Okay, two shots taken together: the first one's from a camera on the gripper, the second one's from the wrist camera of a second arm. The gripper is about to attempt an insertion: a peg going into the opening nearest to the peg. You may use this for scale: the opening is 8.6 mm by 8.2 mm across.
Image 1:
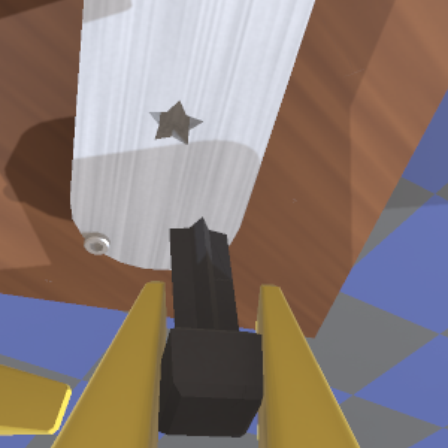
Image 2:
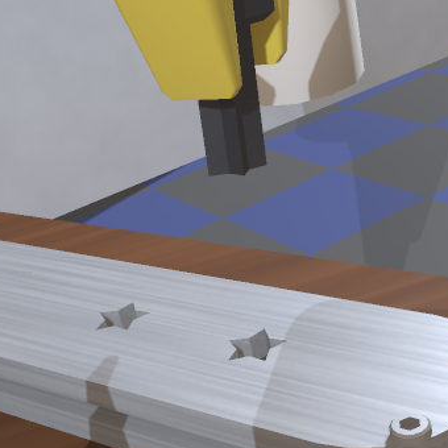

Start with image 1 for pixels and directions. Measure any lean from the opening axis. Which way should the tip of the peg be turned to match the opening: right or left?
Right
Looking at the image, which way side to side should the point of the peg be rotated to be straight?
Right
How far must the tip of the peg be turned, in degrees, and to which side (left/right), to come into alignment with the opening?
6 degrees, right
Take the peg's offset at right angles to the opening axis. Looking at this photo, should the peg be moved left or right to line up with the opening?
It should be moved left.
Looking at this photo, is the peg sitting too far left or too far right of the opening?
It's sitting too far right.
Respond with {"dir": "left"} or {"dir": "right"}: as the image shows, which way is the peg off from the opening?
{"dir": "right"}
